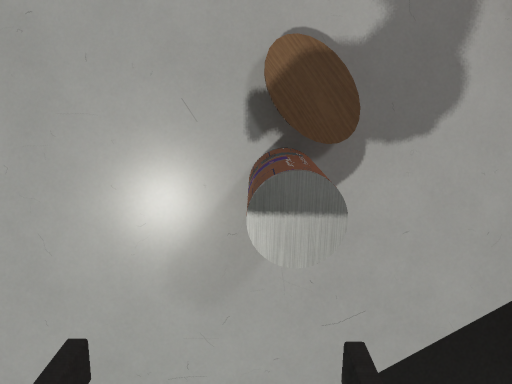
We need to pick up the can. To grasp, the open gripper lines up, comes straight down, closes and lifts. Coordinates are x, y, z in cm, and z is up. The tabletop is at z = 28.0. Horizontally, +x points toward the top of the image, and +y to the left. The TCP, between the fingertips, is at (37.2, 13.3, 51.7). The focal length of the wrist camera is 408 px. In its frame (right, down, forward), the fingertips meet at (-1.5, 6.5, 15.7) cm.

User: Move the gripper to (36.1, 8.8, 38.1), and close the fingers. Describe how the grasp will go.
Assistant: It slips out as the fingers close.

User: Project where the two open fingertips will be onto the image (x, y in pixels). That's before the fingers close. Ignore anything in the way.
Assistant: (229, 253) and (364, 255)

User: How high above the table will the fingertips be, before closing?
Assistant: 10.1 cm
